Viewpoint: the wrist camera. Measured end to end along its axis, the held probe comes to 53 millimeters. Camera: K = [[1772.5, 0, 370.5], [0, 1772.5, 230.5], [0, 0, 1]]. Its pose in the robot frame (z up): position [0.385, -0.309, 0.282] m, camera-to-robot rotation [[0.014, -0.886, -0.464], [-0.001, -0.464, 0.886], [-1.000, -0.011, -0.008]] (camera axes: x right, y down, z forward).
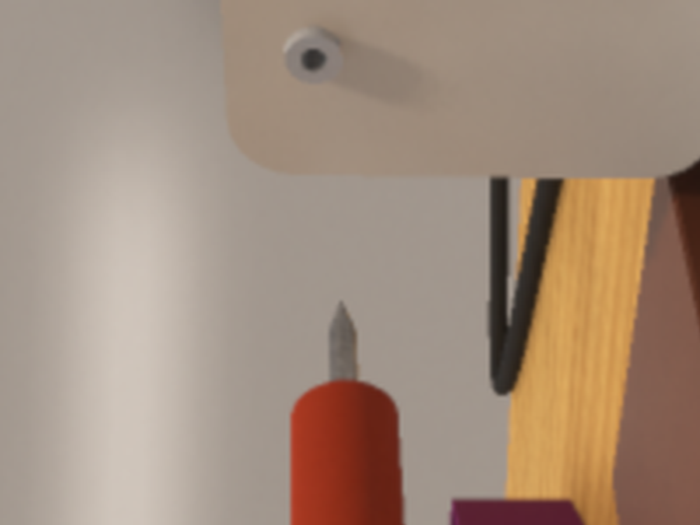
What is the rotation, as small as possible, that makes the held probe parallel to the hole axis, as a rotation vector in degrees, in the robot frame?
[-2, 0, 2]
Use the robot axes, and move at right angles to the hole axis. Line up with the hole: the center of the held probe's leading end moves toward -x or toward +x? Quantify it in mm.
+x, 4 mm
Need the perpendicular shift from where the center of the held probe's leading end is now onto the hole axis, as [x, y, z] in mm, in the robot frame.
[3.6, -0.8, 3.9]
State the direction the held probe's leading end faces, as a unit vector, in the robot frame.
[0.25, 0.97, 0.04]
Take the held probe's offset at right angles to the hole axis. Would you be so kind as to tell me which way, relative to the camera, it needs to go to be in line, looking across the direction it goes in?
Toward the camera
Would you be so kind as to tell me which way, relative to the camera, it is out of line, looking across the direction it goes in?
Away from the camera
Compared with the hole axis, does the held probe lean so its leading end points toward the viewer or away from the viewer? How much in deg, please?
Toward, 1°
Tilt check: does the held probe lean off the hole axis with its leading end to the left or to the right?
Left
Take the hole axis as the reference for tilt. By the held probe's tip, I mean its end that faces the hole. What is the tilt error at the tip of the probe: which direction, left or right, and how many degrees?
Left, 2°
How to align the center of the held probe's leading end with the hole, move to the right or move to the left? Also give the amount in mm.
Left, 4 mm
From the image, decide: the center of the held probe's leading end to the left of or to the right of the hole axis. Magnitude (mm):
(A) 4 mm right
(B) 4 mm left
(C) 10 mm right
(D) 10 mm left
A
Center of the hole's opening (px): (313, 60)
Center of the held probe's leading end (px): (341, 303)
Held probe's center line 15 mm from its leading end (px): (344, 408)
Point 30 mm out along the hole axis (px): (306, 218)
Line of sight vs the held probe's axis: 44°
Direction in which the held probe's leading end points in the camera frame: [-0.03, -0.67, 0.74]
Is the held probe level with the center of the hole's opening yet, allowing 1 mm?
No
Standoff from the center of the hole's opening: 39 mm
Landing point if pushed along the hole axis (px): (345, 85)
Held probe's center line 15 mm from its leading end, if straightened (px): (339, 405)
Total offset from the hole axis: 5 mm
